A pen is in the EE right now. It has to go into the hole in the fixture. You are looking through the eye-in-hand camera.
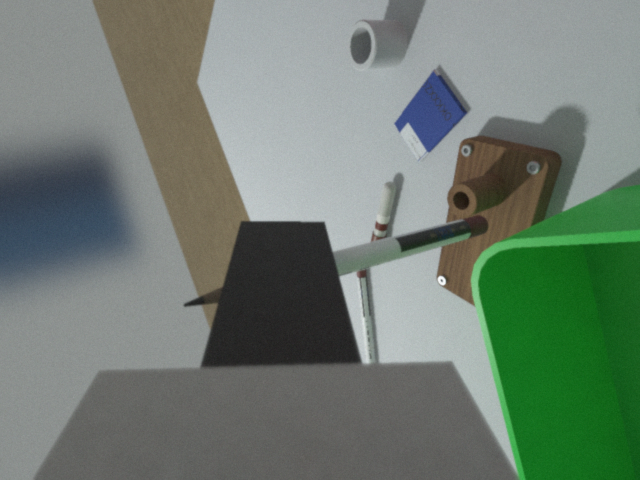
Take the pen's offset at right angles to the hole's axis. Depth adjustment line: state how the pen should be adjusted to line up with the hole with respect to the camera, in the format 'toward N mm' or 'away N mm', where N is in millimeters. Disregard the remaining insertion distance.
away 13.4 mm
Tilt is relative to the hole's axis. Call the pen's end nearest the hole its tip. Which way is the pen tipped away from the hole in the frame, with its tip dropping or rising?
dropping
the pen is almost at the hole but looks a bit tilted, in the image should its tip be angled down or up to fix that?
its tip should be angled up.
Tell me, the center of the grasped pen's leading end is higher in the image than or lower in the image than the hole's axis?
lower
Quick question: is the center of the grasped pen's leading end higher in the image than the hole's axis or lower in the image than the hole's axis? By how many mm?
lower, 12.2 mm
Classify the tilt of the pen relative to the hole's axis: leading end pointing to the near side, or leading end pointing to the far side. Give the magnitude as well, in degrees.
far side, 1°
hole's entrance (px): [461, 200]
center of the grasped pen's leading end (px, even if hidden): [480, 224]
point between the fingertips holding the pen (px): [283, 270]
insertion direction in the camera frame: [0.83, -0.28, 0.48]
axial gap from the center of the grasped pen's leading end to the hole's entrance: 11.2 mm
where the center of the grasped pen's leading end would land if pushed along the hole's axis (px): [497, 217]
